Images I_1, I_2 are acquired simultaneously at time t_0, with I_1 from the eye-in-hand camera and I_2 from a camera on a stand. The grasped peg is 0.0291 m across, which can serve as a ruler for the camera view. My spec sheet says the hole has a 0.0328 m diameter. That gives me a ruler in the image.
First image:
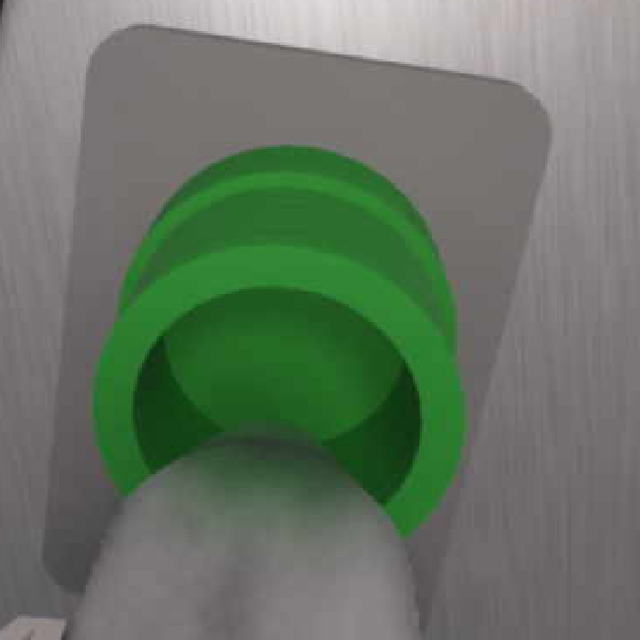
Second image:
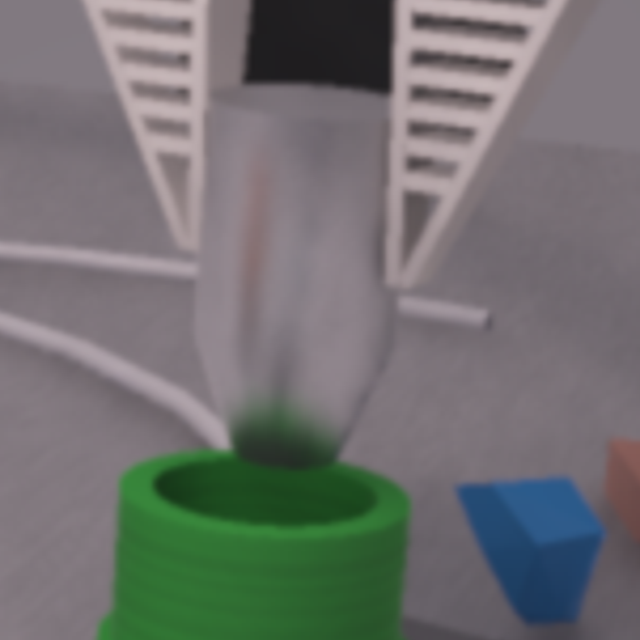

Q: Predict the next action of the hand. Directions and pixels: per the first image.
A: Shift the grasped peg 4.9 mm to the near side. Then guide it straight in.
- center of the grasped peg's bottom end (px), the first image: x=266, y=481
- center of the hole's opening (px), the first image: x=274, y=421
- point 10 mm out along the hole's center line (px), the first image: x=269, y=470
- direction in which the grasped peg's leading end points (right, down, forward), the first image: [0.11, -0.30, 0.95]
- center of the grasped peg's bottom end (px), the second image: x=284, y=453
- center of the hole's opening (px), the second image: x=265, y=491
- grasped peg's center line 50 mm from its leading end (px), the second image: x=312, y=111
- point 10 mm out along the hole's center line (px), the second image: x=270, y=424
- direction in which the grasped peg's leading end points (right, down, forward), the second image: [-0.07, 0.96, 0.29]
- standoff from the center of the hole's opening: 4.6 mm
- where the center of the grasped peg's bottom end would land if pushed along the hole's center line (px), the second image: x=282, y=483
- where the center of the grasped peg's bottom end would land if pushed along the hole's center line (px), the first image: x=269, y=458
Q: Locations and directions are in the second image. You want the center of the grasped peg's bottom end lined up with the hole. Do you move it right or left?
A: left
